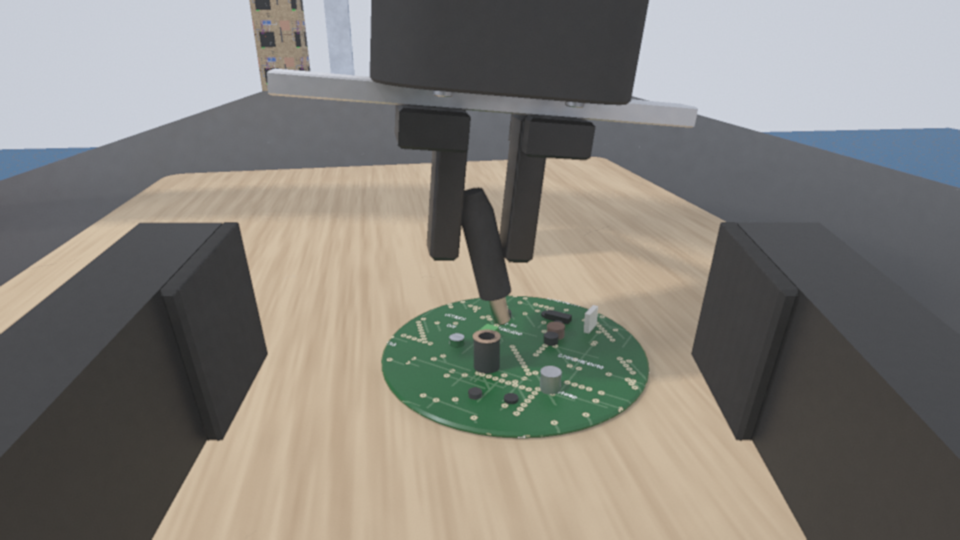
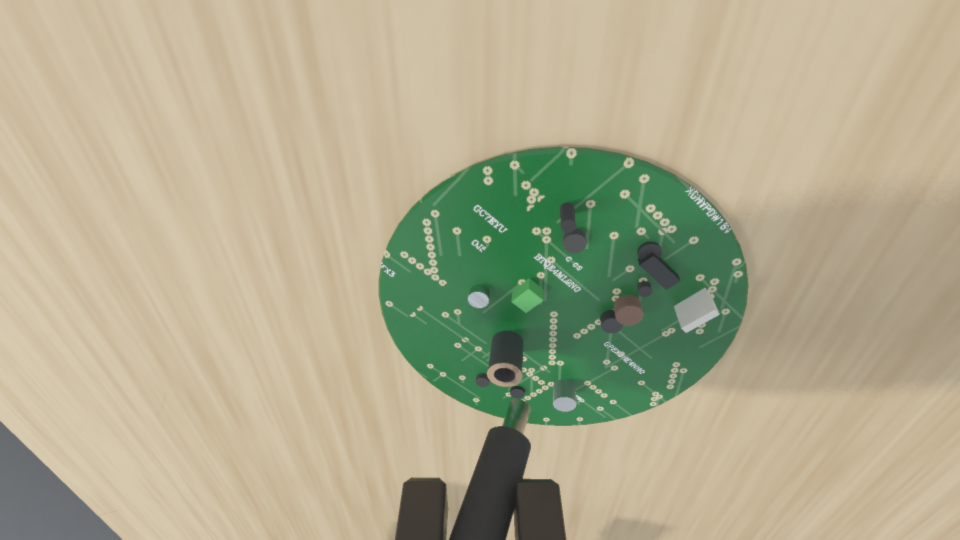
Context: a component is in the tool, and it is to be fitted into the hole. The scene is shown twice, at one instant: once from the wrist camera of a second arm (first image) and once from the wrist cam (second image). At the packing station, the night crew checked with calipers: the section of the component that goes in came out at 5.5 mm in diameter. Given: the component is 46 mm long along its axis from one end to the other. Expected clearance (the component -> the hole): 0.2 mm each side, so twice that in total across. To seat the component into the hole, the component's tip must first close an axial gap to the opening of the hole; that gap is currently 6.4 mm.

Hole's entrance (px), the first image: (486, 336)
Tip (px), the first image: (502, 322)
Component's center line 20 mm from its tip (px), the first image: (489, 268)
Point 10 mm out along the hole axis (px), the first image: (486, 309)
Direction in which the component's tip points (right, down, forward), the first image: [0.22, 0.89, 0.40]
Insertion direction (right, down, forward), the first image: [0.01, 0.93, 0.38]
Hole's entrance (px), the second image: (504, 375)
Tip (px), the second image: (520, 404)
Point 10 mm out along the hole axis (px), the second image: (501, 406)
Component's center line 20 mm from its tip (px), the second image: (498, 475)
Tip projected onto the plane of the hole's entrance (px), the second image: (521, 384)
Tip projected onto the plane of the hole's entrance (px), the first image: (502, 339)
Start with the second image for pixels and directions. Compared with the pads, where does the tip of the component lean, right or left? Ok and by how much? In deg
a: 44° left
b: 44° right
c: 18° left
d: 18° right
d
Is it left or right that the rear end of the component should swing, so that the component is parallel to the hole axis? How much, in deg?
12° right
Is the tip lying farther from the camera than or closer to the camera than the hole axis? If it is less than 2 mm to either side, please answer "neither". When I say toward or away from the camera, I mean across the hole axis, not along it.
Farther
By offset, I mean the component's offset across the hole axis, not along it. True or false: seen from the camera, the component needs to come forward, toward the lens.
True
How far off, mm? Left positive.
-4.7 mm
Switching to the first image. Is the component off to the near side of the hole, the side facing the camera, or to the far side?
near
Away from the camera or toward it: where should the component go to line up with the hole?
Away from it
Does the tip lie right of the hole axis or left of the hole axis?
Right
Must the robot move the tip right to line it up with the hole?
No
